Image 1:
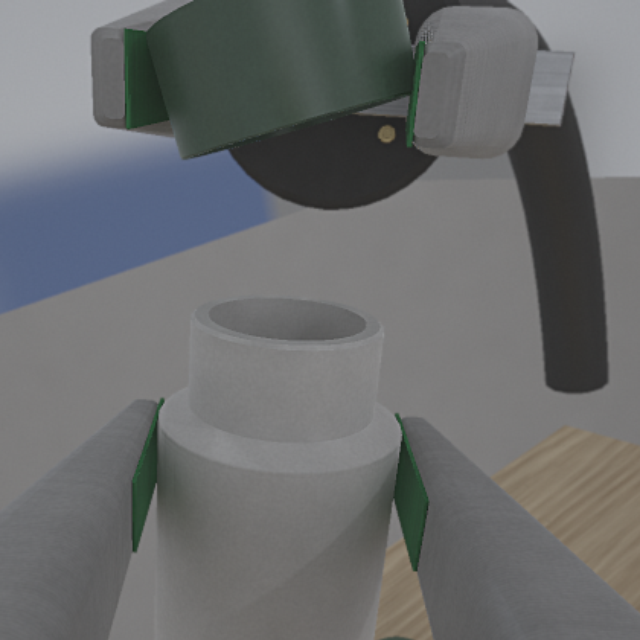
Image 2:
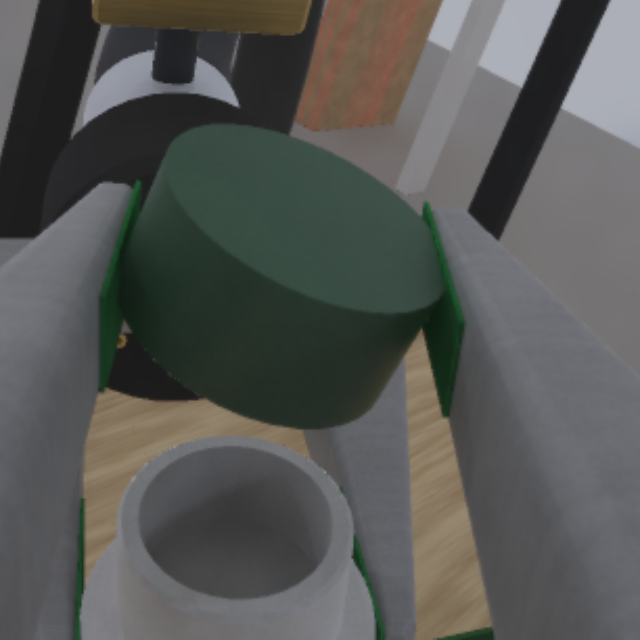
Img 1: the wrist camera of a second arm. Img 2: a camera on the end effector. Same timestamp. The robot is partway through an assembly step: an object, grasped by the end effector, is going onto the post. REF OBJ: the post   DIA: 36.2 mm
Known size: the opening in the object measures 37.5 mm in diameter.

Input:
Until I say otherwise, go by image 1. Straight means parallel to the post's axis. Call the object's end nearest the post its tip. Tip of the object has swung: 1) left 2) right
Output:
2
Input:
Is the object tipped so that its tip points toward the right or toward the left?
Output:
Its tip points toward the right.
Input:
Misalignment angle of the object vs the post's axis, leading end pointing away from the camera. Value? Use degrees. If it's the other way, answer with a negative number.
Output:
-2
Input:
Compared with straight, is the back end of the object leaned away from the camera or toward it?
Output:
Away from the camera
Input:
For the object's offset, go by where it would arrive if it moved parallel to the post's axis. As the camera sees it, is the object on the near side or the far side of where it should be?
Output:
the near side
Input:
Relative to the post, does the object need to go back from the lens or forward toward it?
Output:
Back from the lens, 3.9 mm.
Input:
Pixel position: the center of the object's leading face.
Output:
[298, 127]
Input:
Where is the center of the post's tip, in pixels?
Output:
[287, 317]
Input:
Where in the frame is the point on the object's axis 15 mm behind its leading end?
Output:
[275, 33]
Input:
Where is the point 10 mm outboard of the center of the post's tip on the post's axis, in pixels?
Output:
[291, 264]
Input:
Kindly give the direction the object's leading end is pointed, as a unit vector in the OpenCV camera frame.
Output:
[0.26, 0.93, 0.26]
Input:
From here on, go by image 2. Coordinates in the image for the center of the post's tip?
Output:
[235, 516]
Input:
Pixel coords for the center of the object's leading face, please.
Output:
[252, 320]
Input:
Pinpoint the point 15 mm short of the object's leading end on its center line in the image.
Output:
[294, 236]
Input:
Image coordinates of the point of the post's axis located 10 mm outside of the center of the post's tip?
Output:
[239, 467]
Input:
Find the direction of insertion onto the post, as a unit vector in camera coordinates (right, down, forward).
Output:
[-0.06, 0.89, 0.45]
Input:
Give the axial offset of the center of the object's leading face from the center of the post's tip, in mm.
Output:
33.9 mm
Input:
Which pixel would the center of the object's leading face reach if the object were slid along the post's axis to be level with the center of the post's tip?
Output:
[238, 496]
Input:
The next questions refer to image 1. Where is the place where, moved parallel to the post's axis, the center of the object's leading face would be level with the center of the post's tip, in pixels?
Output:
[283, 322]
